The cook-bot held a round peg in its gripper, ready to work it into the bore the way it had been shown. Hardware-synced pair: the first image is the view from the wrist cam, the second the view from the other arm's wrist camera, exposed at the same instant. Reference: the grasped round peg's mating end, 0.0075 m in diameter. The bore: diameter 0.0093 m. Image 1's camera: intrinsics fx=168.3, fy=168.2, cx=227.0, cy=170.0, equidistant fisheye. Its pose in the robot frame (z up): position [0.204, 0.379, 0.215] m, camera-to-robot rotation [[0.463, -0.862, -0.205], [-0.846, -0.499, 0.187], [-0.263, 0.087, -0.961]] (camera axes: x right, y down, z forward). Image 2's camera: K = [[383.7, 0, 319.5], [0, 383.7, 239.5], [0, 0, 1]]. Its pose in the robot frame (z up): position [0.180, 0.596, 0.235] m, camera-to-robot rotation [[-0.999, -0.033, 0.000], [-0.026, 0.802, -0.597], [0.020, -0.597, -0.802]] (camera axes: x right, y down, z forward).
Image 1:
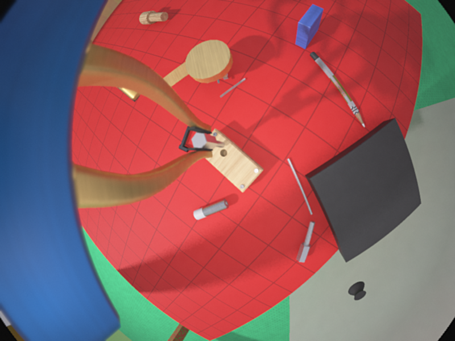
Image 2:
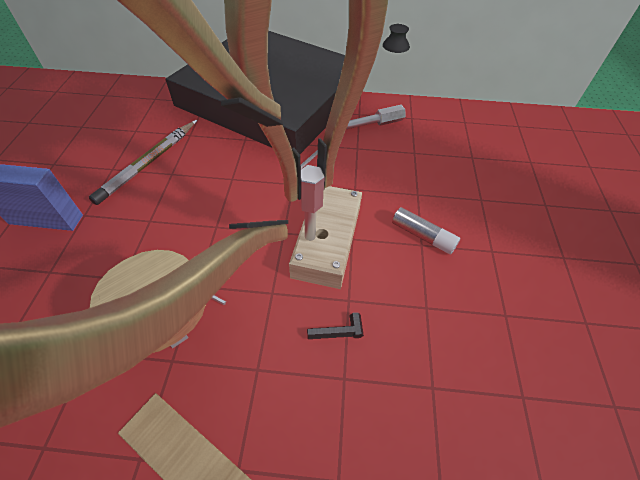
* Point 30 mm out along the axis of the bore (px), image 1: (215, 152)
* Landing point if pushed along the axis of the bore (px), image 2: (310, 239)
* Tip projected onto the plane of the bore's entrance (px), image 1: (222, 144)
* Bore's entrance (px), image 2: (321, 233)
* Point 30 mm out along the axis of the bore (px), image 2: (323, 205)
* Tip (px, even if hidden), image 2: (310, 237)
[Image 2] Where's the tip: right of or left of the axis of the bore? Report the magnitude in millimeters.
Left, 8.2 mm
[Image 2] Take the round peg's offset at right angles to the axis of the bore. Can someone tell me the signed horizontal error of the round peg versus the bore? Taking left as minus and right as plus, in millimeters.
-8.2 mm
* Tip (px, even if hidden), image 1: (222, 144)
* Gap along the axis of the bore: 3.0 mm
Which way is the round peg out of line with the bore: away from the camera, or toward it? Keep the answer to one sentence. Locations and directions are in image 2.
It is out of line toward the camera.
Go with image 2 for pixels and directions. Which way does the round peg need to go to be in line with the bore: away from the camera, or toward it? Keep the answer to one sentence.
It needs to go away from the camera.
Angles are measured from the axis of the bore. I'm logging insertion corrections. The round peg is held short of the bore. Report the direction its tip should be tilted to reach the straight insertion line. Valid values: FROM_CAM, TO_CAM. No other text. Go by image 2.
TO_CAM
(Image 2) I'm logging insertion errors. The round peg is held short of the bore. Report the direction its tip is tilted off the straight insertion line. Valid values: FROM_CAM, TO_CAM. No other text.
FROM_CAM
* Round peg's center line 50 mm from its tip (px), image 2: (310, 187)
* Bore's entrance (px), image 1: (223, 153)
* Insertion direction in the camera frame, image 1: [0.26, -0.09, 0.96]
